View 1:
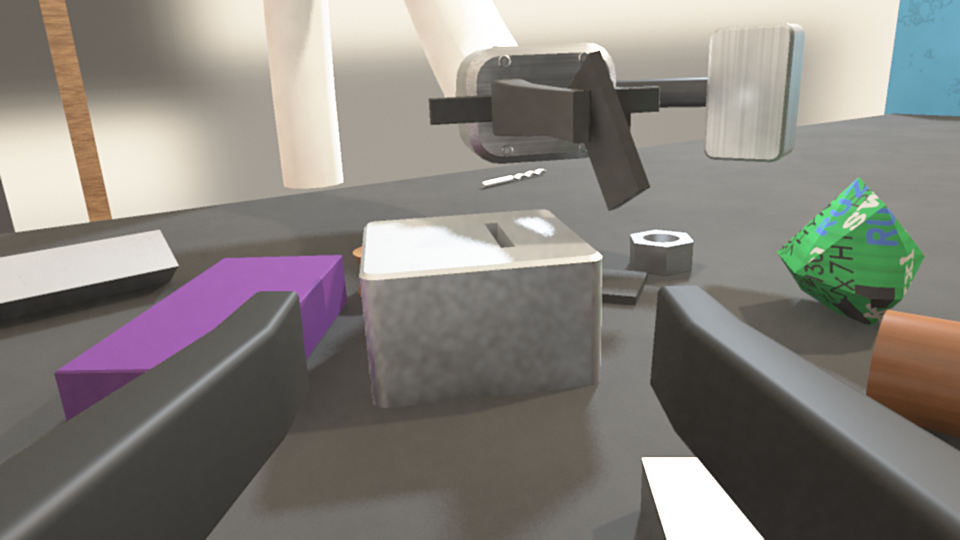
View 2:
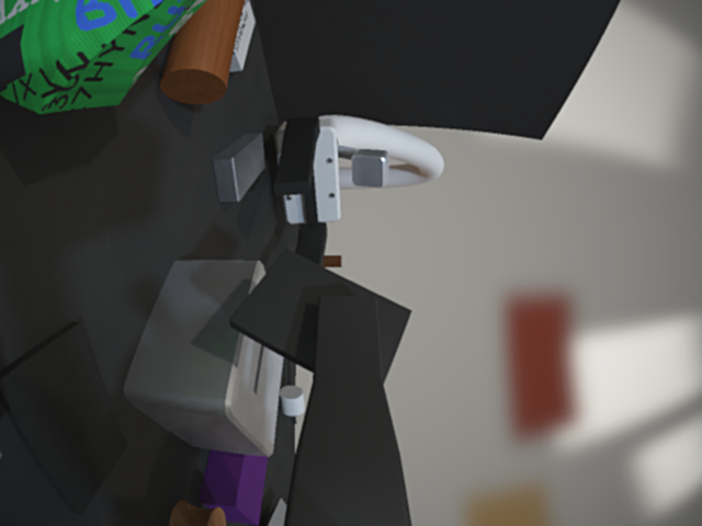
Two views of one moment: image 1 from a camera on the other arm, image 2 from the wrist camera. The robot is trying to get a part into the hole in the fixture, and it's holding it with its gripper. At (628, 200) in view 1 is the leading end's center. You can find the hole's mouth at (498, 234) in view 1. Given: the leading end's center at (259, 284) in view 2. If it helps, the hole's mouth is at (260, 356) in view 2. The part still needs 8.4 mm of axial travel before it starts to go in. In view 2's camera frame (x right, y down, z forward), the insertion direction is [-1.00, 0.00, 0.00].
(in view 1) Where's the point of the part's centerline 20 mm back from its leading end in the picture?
(607, 143)
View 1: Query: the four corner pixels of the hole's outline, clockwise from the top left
(484, 223), (497, 222), (515, 246), (500, 248)
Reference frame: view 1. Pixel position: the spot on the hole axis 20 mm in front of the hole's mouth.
(496, 172)
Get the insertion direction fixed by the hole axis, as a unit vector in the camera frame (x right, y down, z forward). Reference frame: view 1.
[0.04, 0.95, 0.30]
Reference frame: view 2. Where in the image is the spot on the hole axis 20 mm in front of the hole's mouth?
(309, 358)
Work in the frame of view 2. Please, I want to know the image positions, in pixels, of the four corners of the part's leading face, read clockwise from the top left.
(286, 248), (285, 256), (229, 326), (228, 319)
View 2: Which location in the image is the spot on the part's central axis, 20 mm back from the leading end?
(317, 315)
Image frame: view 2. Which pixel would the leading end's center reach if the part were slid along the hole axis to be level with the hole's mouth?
(233, 284)
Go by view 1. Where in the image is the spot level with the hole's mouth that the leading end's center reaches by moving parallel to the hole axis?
(627, 225)
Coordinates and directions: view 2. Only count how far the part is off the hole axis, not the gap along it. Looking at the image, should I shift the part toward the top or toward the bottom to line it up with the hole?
Shift it toward the bottom of the image.
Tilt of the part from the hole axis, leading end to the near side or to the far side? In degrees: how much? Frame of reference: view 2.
Far side, 1°
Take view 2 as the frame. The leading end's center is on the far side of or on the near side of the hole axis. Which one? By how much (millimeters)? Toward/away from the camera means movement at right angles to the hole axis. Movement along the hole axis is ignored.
Near side, 35 mm
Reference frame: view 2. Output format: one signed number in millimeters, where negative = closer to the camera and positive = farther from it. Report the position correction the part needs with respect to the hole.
35
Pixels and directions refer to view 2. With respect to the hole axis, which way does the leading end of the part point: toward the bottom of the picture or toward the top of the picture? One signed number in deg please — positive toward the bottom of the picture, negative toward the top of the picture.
-27
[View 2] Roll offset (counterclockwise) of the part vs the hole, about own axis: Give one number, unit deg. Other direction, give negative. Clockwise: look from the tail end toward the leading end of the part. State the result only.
1
